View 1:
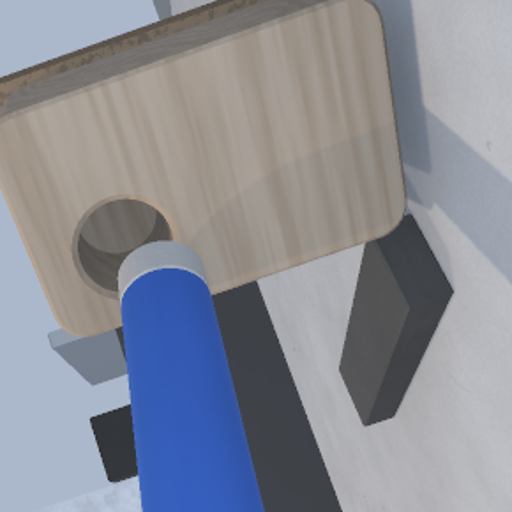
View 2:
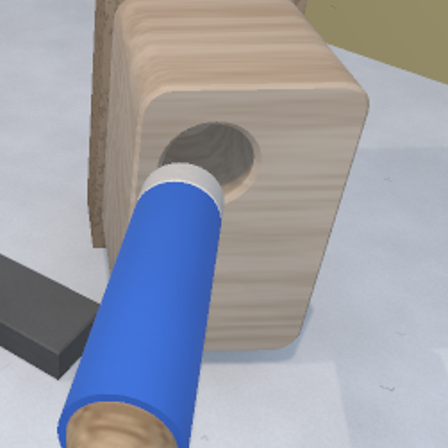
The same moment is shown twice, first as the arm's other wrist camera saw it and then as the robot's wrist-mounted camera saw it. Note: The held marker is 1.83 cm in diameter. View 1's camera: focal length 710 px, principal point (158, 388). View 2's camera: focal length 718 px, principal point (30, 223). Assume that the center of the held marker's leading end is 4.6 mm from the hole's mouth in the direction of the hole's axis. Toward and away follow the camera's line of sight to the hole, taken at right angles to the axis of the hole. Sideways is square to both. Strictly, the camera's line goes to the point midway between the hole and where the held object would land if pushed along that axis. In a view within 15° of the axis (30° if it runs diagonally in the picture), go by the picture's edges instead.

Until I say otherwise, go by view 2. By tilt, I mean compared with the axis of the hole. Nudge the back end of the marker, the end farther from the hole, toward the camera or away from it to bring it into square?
Away from it

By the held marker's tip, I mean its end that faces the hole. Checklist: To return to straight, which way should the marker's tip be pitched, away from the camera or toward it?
The tip should be pitched 13° toward the camera.

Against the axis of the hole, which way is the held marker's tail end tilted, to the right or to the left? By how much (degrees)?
13 degrees left

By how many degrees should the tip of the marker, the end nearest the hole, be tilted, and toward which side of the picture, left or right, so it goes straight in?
13° to the left

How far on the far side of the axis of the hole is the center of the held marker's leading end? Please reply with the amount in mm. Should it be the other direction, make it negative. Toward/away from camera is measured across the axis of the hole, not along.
2.4

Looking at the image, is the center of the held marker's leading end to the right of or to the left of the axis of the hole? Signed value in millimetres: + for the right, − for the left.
-7.7

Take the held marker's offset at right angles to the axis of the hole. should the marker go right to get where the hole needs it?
yes
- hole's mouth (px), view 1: (126, 249)
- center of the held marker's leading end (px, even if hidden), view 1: (161, 274)
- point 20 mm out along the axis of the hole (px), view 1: (136, 280)
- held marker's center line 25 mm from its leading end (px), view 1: (175, 356)
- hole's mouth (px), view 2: (209, 167)
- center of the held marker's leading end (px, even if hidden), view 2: (182, 198)
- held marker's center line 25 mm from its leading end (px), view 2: (167, 258)
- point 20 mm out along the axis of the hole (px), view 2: (229, 221)
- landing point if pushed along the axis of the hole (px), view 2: (178, 186)
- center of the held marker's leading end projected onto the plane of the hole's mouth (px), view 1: (158, 267)

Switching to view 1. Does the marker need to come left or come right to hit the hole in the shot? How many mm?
Left, 5.0 mm

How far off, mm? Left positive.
-5.0 mm

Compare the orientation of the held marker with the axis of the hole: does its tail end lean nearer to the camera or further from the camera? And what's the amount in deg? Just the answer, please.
17 degrees further

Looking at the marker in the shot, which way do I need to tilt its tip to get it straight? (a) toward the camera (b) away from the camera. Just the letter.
b
